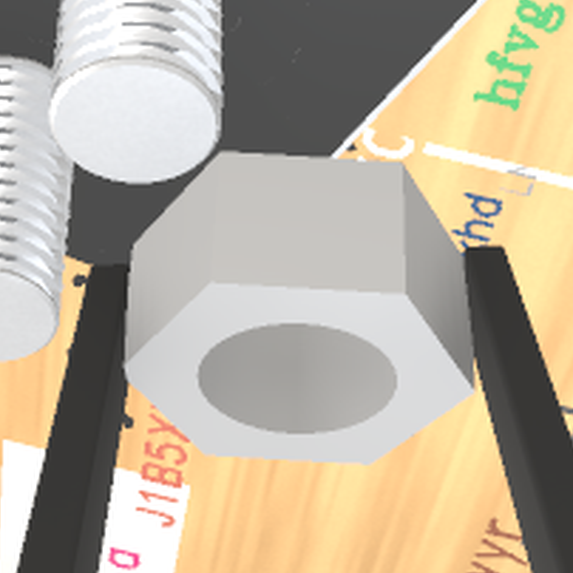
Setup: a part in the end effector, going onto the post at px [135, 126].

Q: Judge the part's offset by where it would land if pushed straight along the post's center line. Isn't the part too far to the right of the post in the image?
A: Yes
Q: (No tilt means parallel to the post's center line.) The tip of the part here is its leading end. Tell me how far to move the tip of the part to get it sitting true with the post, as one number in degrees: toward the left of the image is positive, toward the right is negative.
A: 4°
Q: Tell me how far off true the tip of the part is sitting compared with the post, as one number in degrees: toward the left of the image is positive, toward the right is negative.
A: -4°
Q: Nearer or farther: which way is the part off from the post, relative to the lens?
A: Farther
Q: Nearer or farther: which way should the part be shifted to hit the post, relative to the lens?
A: Nearer
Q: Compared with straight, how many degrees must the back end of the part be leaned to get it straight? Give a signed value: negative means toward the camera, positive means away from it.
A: -3°
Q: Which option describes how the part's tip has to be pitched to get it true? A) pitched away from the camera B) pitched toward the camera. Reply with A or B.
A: A
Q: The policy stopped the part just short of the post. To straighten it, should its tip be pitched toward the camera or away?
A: Its tip should be pitched away from the camera.
